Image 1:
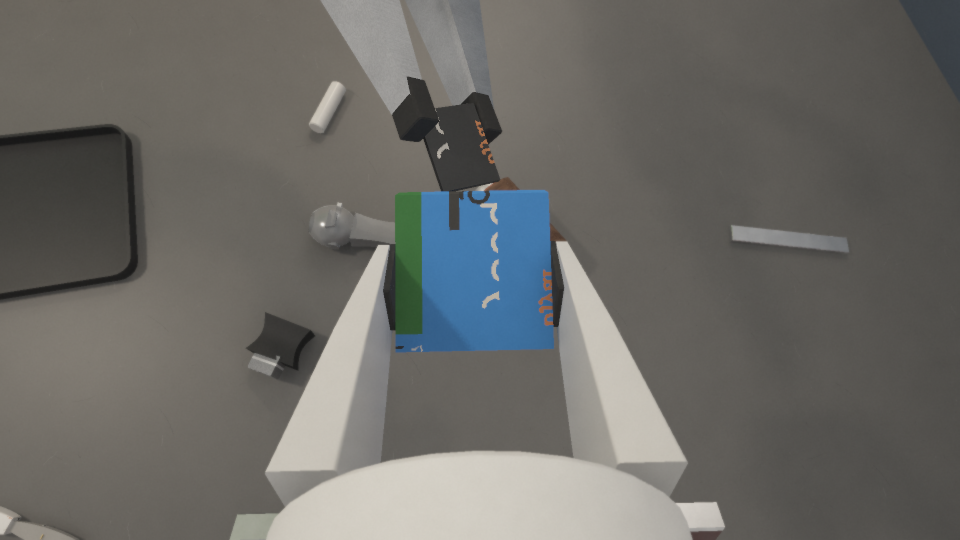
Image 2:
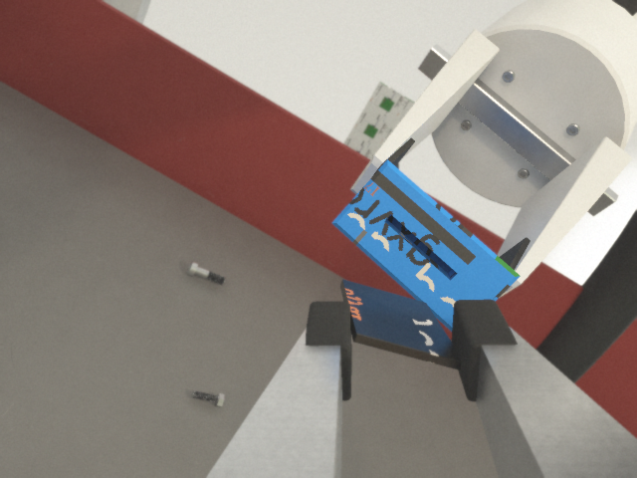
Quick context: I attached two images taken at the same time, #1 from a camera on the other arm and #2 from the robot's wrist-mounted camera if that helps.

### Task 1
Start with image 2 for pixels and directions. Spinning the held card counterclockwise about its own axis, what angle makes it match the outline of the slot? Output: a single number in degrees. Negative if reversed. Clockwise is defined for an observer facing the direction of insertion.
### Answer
-23
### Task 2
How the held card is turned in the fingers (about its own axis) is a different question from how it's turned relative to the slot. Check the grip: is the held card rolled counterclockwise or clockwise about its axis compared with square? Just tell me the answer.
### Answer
clockwise
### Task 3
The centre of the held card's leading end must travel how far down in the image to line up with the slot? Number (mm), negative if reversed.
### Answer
-12.1
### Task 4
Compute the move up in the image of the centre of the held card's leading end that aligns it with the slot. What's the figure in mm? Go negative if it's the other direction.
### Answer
12.1
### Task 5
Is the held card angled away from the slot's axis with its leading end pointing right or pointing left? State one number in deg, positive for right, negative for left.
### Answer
-14
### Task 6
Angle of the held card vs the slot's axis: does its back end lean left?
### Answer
no
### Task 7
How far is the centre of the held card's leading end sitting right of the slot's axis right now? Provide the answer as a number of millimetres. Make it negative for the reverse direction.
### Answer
-9.6
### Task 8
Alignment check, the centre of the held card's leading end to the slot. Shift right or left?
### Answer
right
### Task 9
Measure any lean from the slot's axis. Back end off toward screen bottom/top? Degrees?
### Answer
Toward screen bottom, 11°
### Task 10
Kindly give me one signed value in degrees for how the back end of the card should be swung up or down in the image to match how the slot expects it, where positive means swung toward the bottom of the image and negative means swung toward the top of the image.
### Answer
-11°
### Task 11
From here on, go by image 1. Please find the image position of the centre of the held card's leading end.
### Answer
(472, 187)
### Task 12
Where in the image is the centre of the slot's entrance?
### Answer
(474, 199)
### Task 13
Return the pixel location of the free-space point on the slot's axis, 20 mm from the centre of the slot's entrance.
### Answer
(473, 142)
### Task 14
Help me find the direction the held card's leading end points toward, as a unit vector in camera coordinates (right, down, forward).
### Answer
[0.32, 0.94, -0.08]
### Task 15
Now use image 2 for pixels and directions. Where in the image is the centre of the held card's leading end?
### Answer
(383, 294)
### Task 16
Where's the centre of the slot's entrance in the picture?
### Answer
(420, 247)
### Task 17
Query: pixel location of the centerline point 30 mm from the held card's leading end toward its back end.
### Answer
(407, 347)
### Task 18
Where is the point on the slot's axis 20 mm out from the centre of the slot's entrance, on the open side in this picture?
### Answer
(420, 255)
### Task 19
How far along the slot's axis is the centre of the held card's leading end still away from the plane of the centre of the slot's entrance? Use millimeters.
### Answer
8.4 mm
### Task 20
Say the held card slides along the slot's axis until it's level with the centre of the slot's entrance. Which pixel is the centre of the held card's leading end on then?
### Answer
(385, 288)
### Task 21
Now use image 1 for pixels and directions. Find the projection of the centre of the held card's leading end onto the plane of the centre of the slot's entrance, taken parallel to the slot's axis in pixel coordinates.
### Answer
(472, 209)
